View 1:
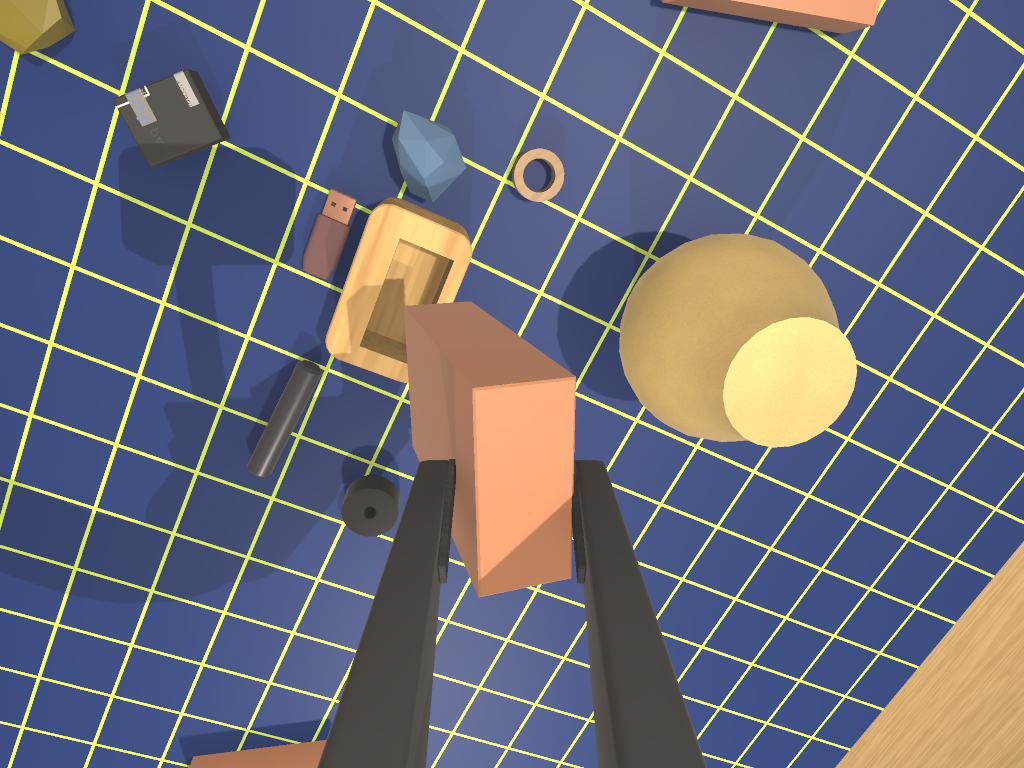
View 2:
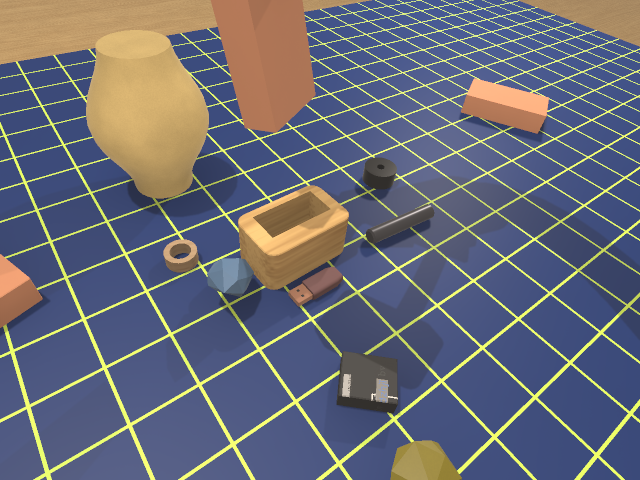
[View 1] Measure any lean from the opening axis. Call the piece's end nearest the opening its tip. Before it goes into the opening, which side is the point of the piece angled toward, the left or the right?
It's angled toward the left.
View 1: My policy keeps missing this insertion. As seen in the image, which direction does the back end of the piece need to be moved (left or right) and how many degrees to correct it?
Left, 12 degrees
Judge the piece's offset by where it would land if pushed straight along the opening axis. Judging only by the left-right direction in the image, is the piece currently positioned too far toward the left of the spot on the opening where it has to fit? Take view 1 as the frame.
No
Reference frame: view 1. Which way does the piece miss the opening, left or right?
right
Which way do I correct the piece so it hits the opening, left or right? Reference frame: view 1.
left
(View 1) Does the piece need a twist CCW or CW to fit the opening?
It needs a 24° twist CW.
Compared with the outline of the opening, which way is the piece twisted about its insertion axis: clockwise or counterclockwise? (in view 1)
It's twisted counterclockwise.
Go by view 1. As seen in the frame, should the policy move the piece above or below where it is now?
Above
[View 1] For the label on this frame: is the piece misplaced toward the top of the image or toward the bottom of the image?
Bottom
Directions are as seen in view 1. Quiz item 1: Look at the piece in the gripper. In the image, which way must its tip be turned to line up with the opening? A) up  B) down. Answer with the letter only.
A
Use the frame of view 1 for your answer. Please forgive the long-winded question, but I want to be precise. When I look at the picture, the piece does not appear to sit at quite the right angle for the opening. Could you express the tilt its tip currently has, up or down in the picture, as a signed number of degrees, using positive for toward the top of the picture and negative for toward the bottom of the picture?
-2°
